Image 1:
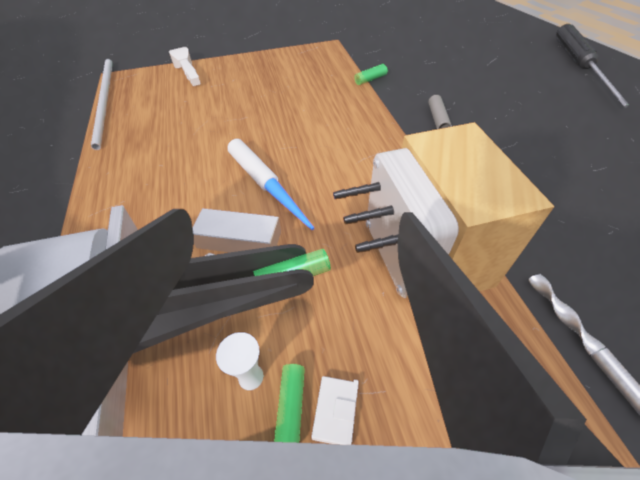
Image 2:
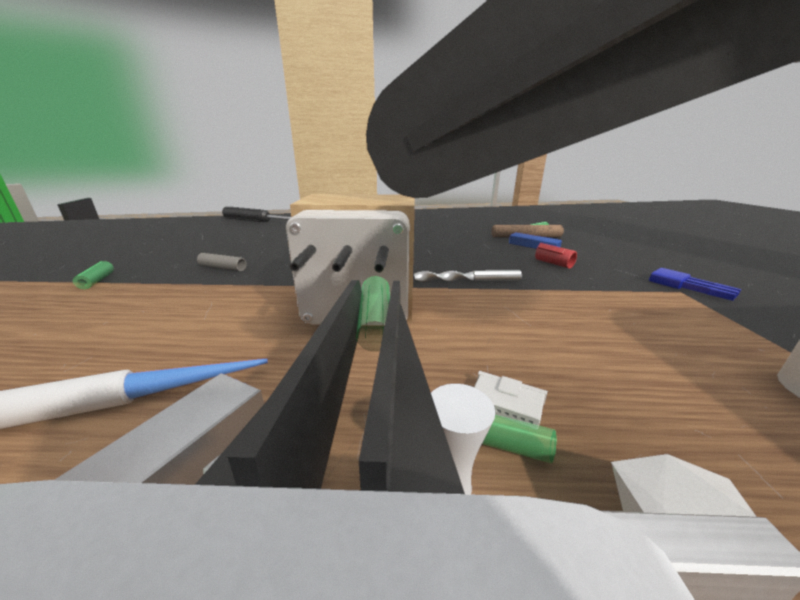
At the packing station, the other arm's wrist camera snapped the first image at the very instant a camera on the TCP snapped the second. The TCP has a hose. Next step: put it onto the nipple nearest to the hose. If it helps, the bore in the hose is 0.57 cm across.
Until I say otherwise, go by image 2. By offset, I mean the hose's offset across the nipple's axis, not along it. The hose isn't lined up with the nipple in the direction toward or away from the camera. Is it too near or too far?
Too far
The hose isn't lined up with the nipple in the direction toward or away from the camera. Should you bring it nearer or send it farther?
Nearer
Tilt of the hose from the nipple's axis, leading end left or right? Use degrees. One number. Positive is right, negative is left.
-5
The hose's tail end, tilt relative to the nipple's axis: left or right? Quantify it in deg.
right, 5°
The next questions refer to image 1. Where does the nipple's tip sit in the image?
(356, 248)
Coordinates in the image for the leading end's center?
(326, 259)
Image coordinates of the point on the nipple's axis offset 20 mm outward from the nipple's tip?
(315, 258)
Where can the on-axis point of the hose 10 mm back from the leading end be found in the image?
(306, 266)
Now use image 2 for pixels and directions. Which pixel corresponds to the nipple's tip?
(378, 268)
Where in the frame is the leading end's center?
(375, 288)
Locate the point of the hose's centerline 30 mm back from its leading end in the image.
(374, 329)
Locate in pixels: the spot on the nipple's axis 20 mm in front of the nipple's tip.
(374, 286)
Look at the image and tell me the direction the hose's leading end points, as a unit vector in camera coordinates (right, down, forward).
[-0.06, -0.46, 0.89]
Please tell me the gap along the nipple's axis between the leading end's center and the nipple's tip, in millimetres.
14 mm
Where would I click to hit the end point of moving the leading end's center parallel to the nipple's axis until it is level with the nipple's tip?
(378, 275)
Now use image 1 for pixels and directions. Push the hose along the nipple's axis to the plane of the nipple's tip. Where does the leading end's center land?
(355, 252)
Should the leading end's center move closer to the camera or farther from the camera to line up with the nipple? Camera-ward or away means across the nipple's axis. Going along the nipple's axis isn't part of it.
closer
